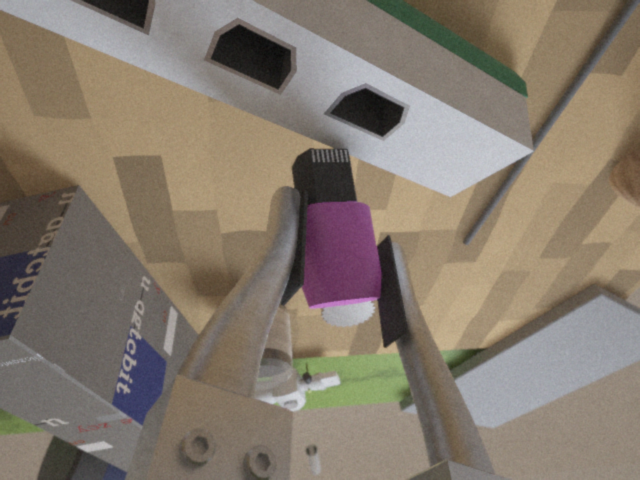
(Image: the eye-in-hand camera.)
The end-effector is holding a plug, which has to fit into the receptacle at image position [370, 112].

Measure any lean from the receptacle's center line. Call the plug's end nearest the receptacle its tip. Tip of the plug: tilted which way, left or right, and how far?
13° to the left

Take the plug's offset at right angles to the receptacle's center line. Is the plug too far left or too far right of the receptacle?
left

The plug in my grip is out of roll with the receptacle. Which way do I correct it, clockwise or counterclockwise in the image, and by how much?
Clockwise, by 12°.

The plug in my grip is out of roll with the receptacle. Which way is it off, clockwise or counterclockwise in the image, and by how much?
Counterclockwise, by 12°.

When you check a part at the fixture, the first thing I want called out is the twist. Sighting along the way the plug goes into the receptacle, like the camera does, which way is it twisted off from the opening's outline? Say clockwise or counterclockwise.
counterclockwise

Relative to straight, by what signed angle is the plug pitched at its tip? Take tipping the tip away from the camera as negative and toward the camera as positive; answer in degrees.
+10°

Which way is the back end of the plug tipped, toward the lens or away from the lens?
Away from the lens

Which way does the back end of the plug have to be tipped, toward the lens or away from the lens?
Toward the lens

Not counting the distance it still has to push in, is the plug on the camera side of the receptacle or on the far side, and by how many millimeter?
On the far side, 16.0 mm.
